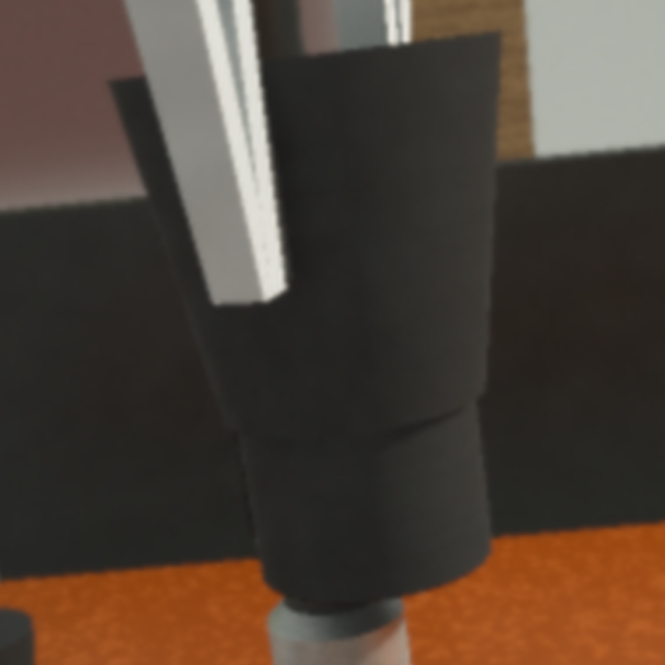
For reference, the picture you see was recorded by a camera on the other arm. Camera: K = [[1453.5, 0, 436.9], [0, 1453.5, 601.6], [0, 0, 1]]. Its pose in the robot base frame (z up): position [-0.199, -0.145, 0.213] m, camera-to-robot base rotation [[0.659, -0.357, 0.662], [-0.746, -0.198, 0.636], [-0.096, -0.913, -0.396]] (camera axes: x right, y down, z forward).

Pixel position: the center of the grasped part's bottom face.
[377, 561]
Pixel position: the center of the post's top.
[333, 595]
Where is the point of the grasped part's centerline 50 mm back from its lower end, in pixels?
[306, 59]
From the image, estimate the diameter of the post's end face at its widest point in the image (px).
100 px
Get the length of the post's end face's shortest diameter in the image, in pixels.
38 px
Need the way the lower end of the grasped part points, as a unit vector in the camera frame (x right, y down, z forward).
[0.12, 0.93, 0.36]
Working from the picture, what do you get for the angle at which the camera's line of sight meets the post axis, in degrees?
67.4°
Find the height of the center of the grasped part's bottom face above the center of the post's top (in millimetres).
3 mm
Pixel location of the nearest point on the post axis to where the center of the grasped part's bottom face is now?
[329, 570]
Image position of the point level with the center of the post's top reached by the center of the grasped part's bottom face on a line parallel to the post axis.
[380, 586]
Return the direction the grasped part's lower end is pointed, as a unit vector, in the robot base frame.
[-0.02, -0.04, -1.00]
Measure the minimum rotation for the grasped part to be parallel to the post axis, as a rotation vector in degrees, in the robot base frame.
[3, -1, 0]
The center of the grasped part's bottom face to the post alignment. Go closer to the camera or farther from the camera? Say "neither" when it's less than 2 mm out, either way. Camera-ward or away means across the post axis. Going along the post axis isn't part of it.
neither
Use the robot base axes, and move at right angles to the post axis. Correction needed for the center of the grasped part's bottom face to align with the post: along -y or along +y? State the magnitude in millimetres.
+y, 3 mm
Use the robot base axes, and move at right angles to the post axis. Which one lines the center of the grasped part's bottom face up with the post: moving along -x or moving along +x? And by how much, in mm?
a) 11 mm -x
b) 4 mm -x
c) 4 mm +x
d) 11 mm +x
b
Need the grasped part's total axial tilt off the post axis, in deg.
2.7°
